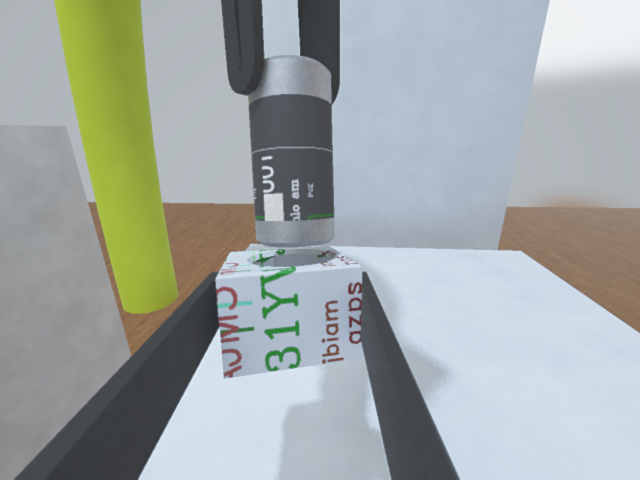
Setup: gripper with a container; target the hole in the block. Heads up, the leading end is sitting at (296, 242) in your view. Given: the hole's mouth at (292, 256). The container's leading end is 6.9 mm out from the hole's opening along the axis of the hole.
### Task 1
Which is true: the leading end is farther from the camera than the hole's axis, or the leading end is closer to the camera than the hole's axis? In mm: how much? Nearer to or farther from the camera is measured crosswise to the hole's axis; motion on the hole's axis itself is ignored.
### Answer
Unclear from this view: somewhere between 11.0 mm closer and 0.0 mm. I'd look again from closer, or from another side.
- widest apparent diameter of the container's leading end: 68 px
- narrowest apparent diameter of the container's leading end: 9 px
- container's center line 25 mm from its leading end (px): (293, 183)
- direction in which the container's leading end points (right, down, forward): [0.03, 0.99, 0.12]
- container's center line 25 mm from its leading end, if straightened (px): (293, 183)
